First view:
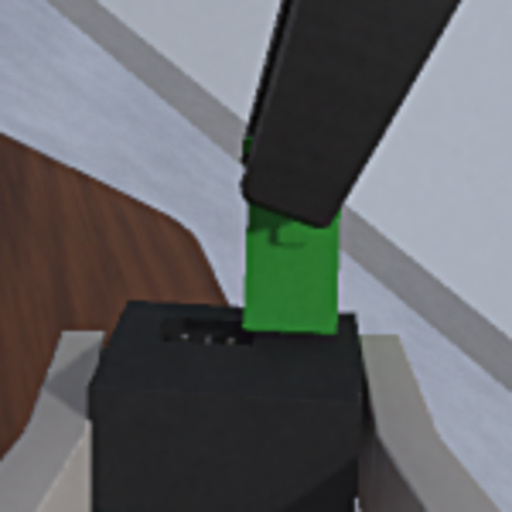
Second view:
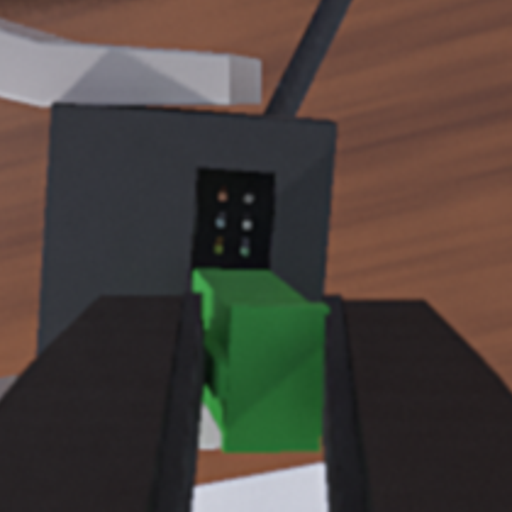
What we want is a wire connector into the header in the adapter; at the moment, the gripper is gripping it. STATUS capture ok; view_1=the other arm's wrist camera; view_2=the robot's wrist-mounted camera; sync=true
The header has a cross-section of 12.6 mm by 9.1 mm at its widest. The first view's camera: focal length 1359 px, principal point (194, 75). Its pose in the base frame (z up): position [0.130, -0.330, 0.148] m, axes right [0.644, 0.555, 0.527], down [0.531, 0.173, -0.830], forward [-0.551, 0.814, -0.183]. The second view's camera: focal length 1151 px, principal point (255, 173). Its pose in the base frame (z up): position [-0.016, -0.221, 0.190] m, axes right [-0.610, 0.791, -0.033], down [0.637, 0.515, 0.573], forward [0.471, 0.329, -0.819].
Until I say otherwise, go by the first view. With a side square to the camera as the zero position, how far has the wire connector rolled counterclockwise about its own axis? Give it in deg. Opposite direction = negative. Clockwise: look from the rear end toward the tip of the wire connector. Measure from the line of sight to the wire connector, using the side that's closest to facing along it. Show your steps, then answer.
Across its tip, its midline runs from (244, 325) to (335, 330)
Square to the camera, that would run from (244, 325) to (335, 330)
So it's rolled about 0°
Answer: 0
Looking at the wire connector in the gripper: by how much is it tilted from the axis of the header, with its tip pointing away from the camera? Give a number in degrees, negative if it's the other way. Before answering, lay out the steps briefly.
If it were straight, the wire connector would be seen about 70° from end-on
It's seen about 82° from end-on
Its rear end leans 82 - 70 = 12° away from the camera, so its tip points towards the camera
Answer: -12
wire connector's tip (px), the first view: (289, 327)
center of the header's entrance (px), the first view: (207, 330)
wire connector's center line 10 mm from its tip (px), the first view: (292, 251)
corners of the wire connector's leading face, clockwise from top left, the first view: (245, 321), (334, 325), (336, 335), (242, 330)
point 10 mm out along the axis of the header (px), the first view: (209, 257)
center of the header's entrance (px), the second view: (233, 225)
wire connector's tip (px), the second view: (229, 322)
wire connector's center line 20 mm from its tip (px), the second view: (265, 367)
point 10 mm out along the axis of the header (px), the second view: (231, 237)
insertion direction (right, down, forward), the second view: [0.00, -0.08, 1.00]
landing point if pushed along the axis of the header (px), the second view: (229, 321)
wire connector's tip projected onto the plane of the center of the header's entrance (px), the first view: (289, 334)
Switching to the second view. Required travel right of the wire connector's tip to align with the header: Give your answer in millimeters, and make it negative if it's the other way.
0.5
